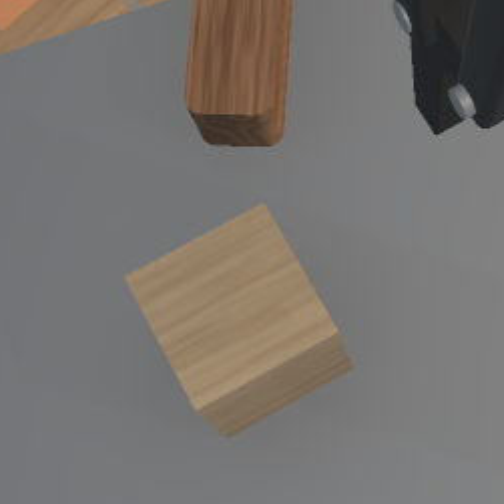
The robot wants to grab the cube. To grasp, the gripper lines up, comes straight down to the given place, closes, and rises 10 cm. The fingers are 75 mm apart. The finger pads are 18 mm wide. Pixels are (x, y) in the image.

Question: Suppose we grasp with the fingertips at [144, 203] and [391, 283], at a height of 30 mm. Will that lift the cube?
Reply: No.
